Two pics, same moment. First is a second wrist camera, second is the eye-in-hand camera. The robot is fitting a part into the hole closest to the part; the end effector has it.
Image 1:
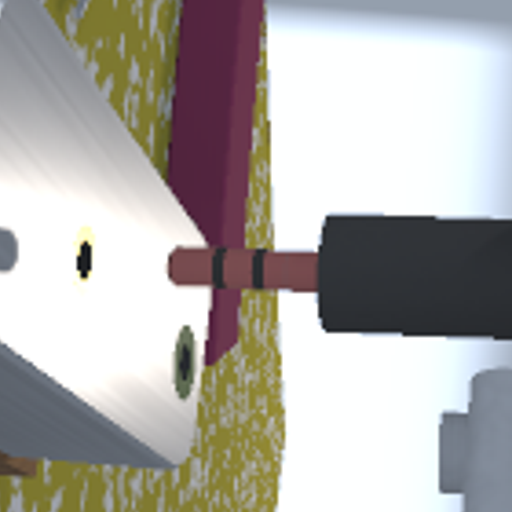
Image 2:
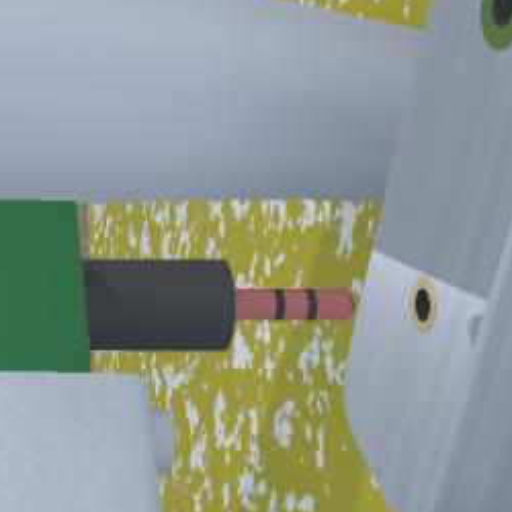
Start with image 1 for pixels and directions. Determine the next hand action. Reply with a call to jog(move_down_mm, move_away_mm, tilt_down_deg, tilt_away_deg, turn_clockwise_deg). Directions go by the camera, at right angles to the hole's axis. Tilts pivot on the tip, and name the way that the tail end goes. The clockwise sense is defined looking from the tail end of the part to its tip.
jog(-0.1, -0.1, 0, 0, 0)
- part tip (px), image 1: (171, 265)
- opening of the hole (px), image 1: (84, 260)
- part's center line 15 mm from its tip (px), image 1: (339, 273)
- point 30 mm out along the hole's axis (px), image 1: (420, 275)
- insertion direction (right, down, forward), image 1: [-1.00, -0.03, 0.02]
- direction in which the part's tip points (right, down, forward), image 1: [-1.00, -0.03, 0.02]
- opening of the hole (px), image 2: (422, 305)
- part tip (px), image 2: (349, 304)
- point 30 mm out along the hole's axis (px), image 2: (152, 305)
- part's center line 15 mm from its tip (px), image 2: (214, 304)
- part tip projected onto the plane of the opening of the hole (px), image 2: (423, 304)
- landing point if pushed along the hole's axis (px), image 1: (84, 261)
